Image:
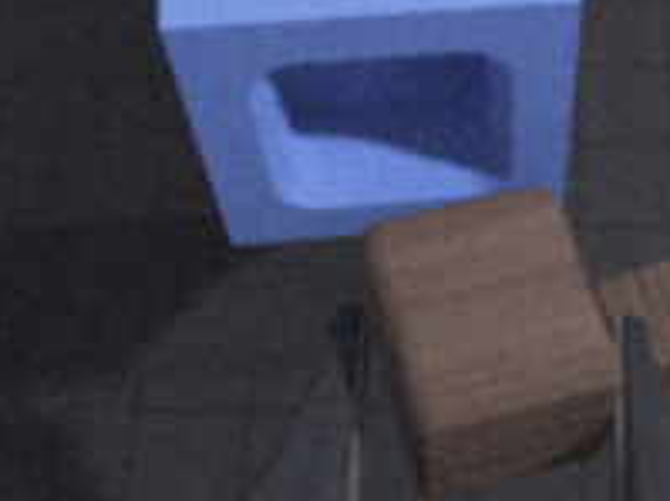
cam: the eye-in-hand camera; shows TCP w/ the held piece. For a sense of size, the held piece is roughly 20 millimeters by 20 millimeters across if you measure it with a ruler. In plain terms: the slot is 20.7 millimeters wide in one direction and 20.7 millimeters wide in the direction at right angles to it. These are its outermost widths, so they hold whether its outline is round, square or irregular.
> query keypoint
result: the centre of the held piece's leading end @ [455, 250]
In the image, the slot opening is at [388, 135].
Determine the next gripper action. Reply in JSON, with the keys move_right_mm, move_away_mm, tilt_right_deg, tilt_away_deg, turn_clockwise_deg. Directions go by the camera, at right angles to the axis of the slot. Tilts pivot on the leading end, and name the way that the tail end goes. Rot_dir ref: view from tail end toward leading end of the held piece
{"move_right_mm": -5.4, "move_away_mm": -8.4, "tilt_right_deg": -10, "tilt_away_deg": -1, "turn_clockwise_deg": -2}
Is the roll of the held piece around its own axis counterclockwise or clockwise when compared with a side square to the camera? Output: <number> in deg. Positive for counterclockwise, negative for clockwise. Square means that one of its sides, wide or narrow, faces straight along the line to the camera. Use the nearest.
-10
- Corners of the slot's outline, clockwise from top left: [267, 79], [492, 63], [492, 184], [296, 200]
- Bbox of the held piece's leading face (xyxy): [363, 182, 545, 313]
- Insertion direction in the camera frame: [-0.14, -0.89, 0.44]
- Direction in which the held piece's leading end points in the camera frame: [-0.32, -0.86, 0.40]
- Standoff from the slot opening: 0.0089 m
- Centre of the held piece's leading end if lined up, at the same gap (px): [395, 212]
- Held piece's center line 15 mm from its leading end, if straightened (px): [470, 383]
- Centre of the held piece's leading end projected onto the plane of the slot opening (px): [446, 177]
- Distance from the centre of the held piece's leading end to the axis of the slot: 0.0100 m
